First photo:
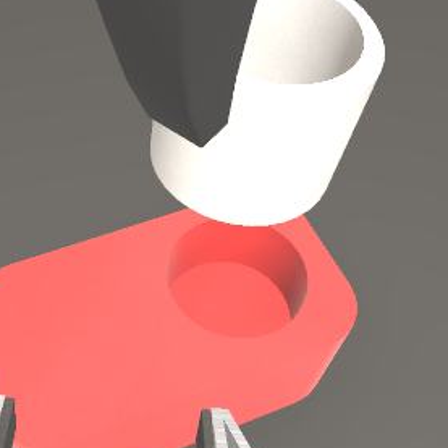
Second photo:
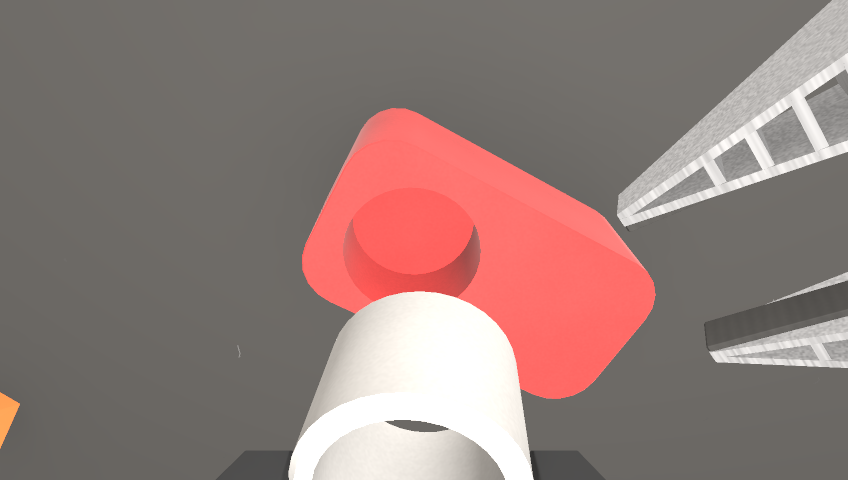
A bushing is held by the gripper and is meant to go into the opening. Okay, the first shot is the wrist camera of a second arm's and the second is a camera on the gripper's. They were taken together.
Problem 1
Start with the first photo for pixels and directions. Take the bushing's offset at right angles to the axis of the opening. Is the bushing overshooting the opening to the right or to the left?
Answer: left

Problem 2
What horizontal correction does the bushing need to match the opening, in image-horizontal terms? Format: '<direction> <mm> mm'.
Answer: right 5.1 mm

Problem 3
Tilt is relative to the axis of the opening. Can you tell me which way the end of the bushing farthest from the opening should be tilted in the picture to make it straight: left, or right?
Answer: Left

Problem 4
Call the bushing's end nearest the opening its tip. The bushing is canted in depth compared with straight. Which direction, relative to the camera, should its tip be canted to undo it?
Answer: Away from the camera

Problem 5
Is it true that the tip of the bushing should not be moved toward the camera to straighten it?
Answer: Yes
